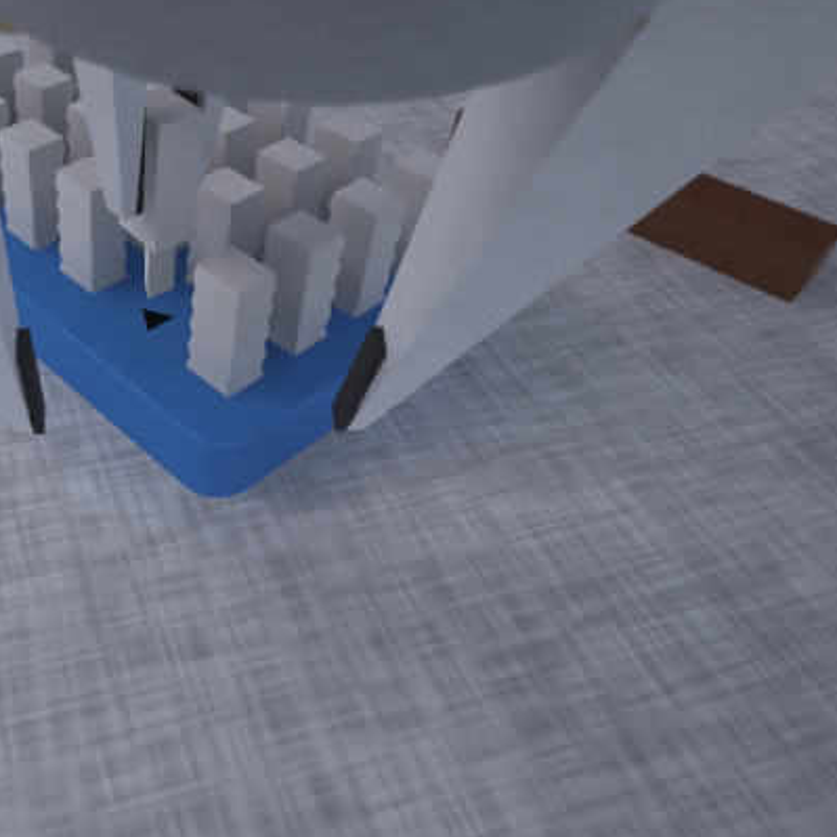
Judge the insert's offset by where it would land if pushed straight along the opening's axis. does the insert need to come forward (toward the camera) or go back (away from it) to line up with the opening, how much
back, 4.0 mm

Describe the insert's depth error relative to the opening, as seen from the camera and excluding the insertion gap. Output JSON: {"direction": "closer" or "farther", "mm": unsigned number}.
{"direction": "closer", "mm": 4.0}

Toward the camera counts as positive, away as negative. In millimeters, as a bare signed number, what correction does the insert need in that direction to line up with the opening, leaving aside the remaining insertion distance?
-4.0
